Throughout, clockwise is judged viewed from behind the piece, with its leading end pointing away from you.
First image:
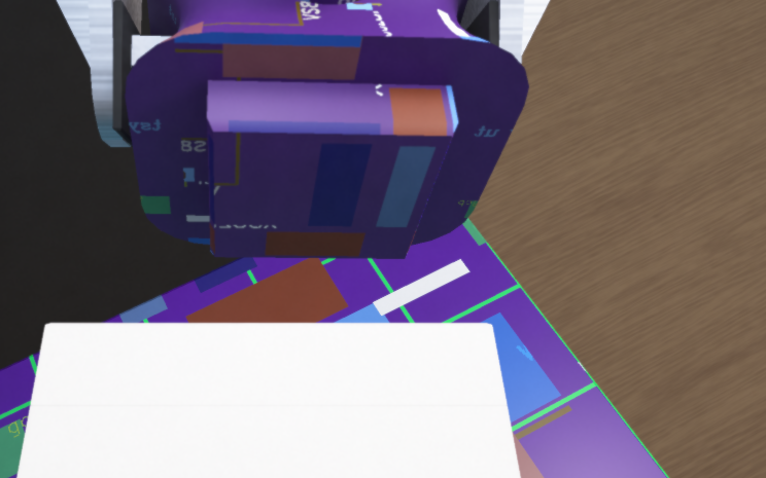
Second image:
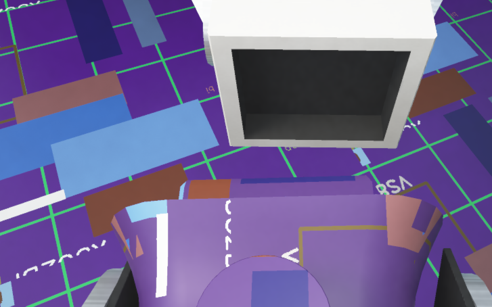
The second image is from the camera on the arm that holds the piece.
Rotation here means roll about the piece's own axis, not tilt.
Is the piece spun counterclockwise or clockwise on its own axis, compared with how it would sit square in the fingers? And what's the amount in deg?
Counterclockwise, 3°
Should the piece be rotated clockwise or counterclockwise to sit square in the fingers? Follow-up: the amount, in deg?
Clockwise, 3°
